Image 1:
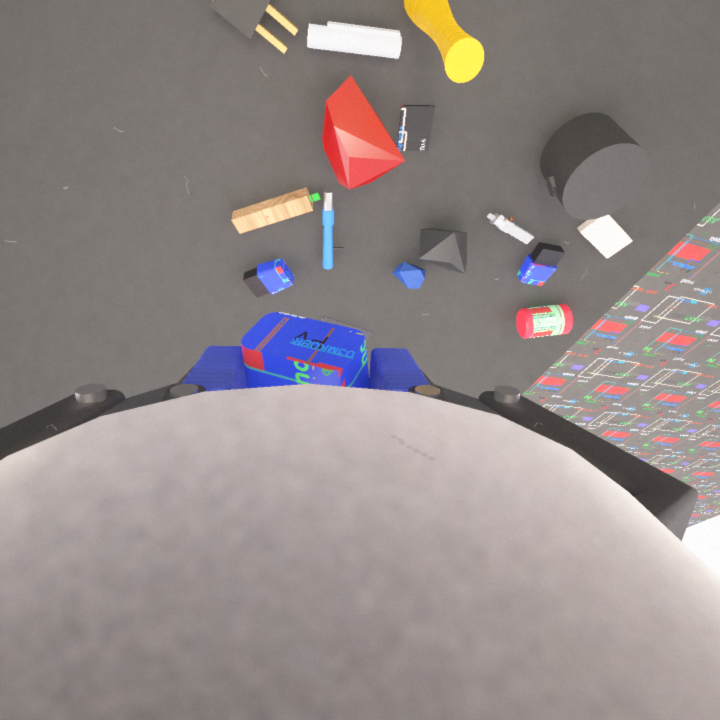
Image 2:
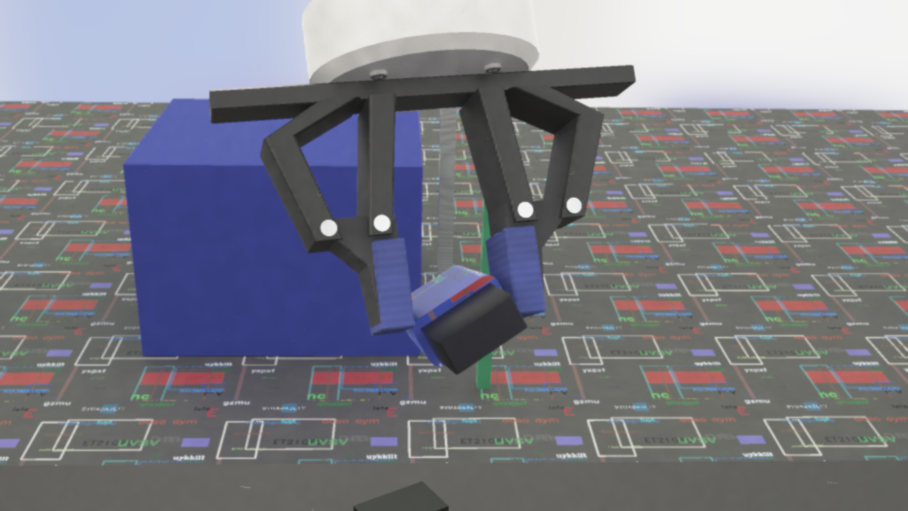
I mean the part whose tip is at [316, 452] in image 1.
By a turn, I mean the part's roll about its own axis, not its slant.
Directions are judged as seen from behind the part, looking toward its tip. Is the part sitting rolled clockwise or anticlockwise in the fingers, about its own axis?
clockwise

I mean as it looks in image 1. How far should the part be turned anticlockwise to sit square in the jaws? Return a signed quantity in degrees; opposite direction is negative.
26

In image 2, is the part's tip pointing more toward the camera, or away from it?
toward
